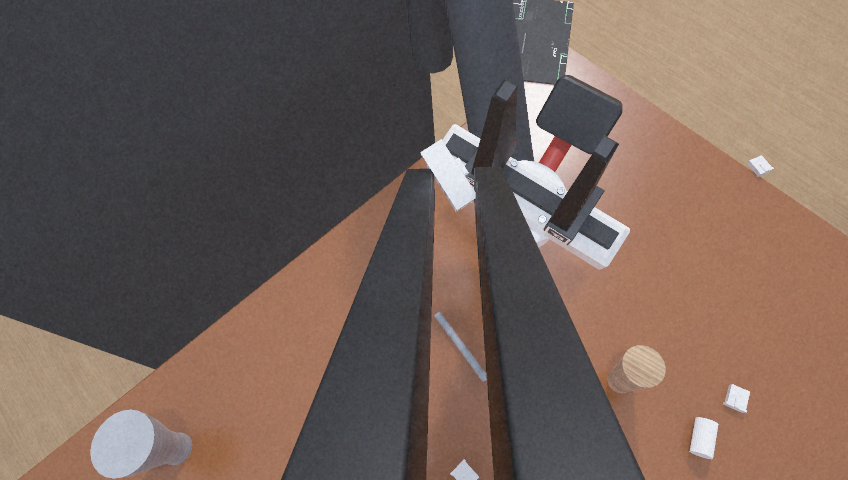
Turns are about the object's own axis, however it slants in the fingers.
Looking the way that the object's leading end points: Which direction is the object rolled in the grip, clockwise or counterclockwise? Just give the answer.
Counterclockwise
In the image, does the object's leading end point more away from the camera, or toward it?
Away
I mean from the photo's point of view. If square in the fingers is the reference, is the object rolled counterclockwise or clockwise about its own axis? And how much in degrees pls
Counterclockwise, 31.2°
